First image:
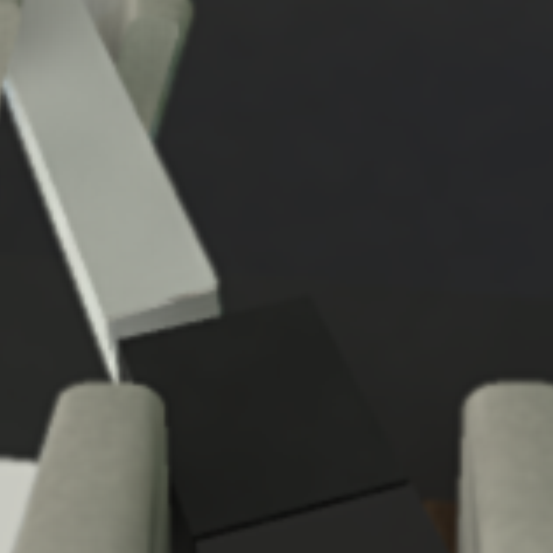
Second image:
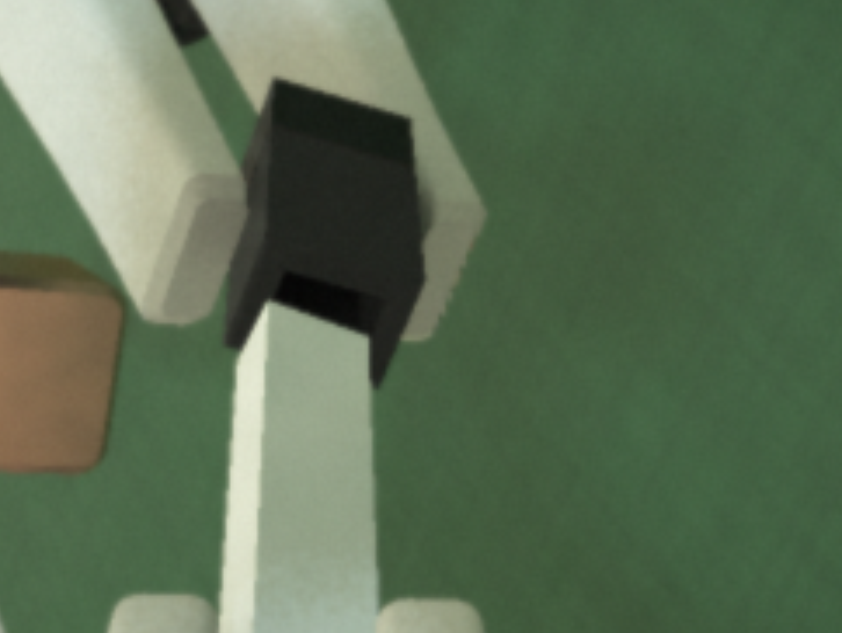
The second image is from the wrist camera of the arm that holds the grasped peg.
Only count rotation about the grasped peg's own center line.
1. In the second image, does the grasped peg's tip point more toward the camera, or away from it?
away
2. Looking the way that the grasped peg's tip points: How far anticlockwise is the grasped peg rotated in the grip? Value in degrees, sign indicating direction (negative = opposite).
-22
